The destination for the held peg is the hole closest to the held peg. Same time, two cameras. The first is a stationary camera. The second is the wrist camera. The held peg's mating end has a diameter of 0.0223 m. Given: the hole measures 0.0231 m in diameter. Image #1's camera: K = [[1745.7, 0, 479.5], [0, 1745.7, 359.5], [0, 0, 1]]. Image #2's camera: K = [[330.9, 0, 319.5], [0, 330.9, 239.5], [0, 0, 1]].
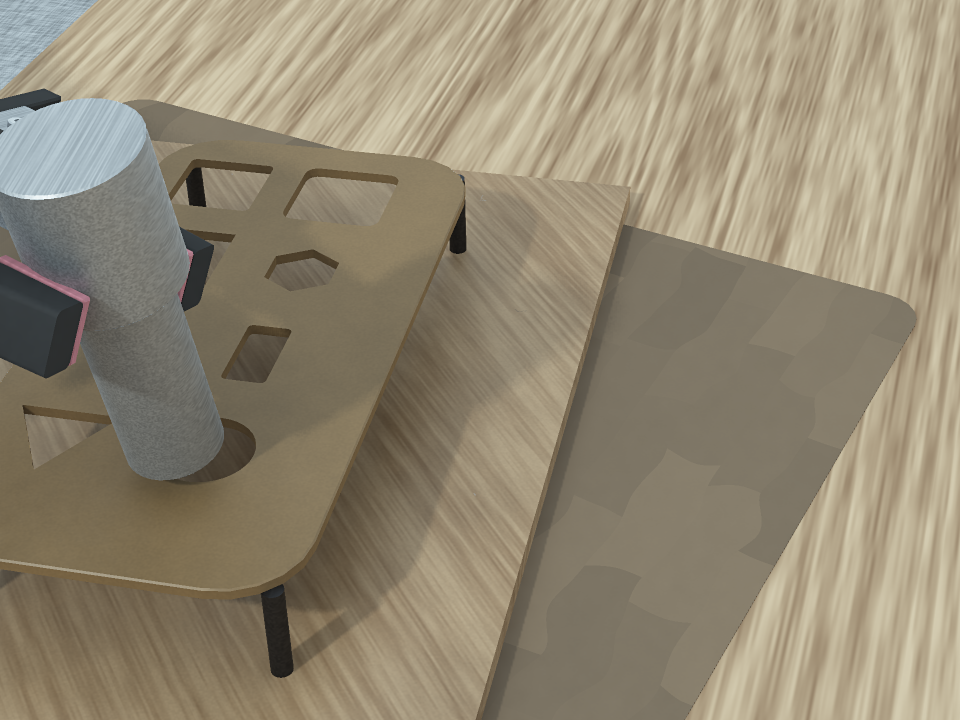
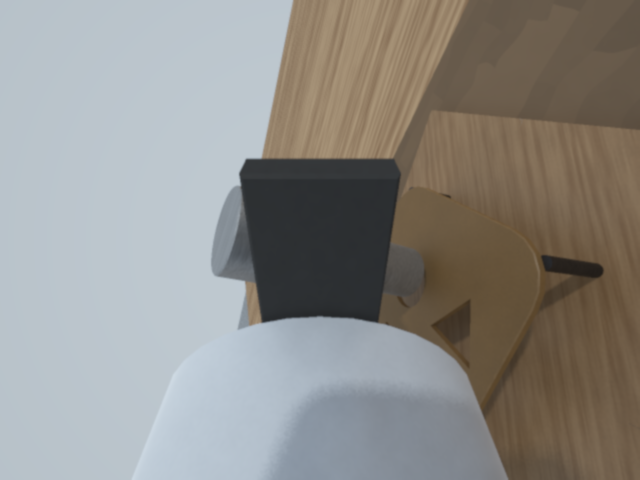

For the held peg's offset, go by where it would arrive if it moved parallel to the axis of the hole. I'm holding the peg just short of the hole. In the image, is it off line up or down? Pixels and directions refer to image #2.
up
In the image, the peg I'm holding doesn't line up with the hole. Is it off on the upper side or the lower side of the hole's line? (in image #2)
upper
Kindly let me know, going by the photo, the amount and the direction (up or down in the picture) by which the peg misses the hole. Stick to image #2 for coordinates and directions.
Up, 5 mm
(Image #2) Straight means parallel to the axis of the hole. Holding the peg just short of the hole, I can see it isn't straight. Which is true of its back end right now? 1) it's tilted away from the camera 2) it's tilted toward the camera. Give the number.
2
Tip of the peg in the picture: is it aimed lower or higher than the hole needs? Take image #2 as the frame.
lower
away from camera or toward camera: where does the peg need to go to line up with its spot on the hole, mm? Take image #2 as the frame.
away from camera, 6 mm
